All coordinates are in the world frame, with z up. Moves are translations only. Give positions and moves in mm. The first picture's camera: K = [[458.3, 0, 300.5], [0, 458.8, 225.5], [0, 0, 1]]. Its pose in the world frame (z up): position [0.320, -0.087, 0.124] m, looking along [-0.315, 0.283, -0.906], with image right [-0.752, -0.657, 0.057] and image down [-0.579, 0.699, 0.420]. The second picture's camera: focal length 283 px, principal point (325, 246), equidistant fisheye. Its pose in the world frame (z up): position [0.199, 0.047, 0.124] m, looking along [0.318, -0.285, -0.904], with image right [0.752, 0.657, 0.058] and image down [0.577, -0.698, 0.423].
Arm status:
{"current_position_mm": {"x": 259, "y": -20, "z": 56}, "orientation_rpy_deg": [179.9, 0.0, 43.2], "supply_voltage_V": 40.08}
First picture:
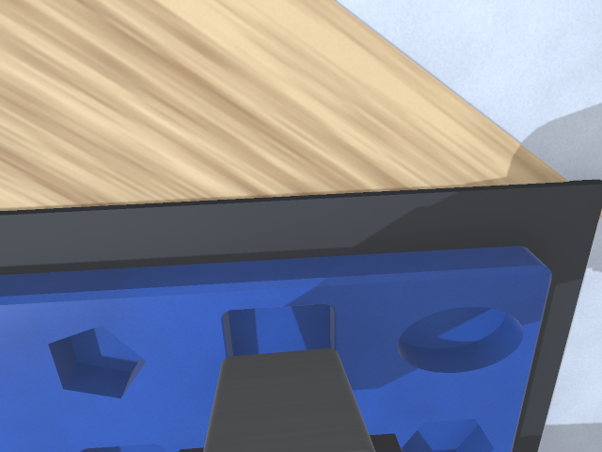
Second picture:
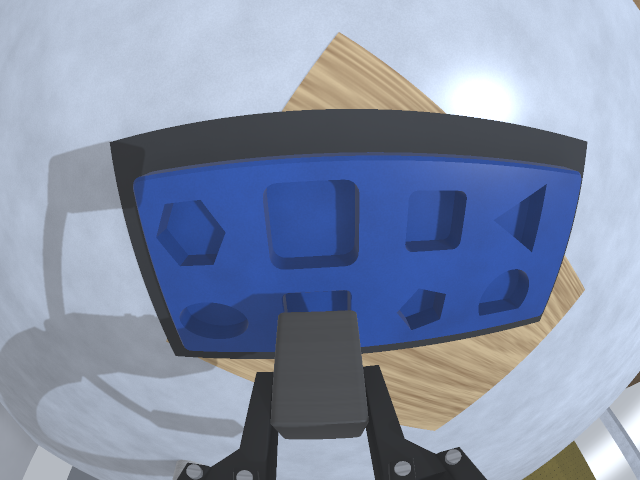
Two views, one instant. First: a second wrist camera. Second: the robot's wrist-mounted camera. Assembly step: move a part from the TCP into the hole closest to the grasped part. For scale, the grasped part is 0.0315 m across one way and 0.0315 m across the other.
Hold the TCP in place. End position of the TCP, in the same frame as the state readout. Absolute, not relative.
{"x": 259, "y": -20, "z": 56}
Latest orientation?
[179.9, 0.0, 43.2]
